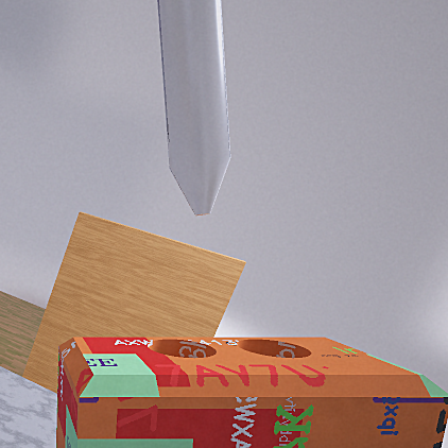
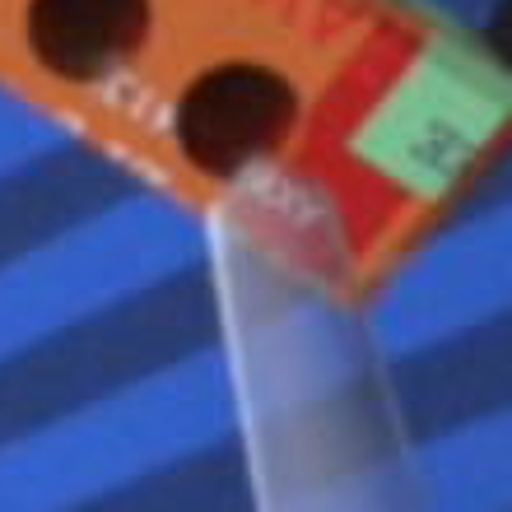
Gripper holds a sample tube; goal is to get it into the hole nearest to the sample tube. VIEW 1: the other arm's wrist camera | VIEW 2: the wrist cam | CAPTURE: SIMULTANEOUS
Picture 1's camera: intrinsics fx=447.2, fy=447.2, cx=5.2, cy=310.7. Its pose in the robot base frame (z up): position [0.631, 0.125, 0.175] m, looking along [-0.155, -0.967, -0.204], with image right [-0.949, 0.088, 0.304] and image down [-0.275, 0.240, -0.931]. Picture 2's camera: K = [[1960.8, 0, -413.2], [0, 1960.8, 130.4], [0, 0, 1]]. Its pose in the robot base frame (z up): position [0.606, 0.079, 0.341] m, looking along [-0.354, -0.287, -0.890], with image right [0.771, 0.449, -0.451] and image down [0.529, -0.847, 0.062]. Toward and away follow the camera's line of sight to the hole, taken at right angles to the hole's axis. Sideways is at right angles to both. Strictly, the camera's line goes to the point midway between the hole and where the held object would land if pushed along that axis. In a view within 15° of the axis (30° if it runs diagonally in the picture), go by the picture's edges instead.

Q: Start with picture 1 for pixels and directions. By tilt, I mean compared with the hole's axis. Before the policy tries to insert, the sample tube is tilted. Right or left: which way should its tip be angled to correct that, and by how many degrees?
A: Left, 8 degrees
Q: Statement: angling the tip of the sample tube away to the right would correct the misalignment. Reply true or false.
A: false
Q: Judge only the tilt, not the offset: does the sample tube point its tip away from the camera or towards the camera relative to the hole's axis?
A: Towards
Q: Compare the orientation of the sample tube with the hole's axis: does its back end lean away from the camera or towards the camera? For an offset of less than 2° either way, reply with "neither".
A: Away
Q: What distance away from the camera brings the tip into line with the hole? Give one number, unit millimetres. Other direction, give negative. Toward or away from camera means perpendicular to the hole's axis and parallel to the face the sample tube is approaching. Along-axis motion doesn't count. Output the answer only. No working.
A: 0.2
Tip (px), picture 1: (202, 214)
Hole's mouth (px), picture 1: (181, 347)
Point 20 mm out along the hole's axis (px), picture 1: (191, 228)
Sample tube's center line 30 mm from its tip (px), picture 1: (189, 17)
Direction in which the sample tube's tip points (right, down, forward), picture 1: [0.10, 0.99, 0.07]
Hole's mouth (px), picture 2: (238, 122)
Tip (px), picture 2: (259, 175)
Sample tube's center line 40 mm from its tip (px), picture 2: (332, 469)
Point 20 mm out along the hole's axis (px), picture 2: (264, 184)
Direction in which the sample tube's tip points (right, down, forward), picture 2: [0.20, -0.41, 0.89]
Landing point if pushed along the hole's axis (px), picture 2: (230, 107)
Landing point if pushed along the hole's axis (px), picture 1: (190, 349)
